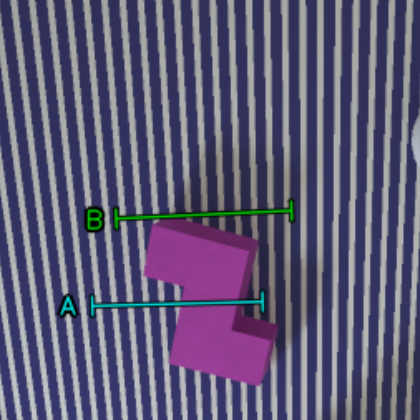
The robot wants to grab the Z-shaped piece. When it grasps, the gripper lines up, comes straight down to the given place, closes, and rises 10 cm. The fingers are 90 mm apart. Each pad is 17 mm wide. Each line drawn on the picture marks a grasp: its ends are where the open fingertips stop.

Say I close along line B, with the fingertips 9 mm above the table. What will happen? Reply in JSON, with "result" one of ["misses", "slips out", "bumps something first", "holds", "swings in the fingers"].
{"result": "slips out"}
